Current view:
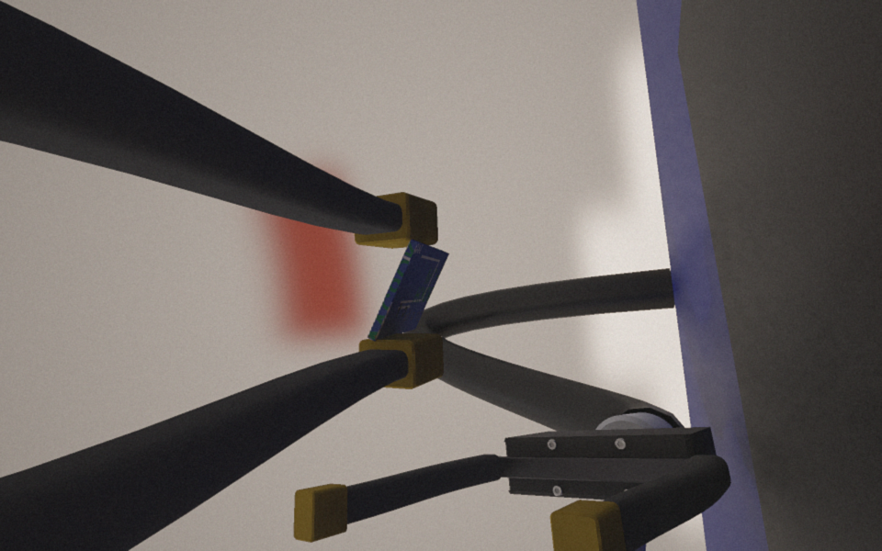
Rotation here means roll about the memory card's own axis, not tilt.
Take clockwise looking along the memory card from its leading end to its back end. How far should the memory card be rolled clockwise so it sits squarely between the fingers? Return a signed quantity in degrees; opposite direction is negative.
27
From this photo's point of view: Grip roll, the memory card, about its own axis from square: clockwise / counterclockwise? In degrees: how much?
27° clockwise
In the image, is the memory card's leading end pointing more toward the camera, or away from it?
Away
